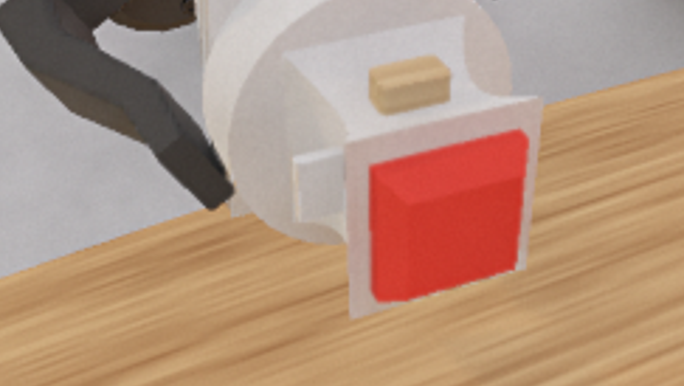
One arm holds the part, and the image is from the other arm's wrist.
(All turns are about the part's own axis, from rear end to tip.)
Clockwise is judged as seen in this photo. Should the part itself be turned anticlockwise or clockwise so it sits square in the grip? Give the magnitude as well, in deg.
Anticlockwise, 29°
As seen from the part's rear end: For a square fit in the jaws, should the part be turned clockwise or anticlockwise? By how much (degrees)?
Clockwise, 29°
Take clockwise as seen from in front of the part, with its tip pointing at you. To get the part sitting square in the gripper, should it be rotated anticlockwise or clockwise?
Anticlockwise
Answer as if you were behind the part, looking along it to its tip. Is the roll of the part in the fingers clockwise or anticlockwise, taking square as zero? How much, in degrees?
Anticlockwise, 29°
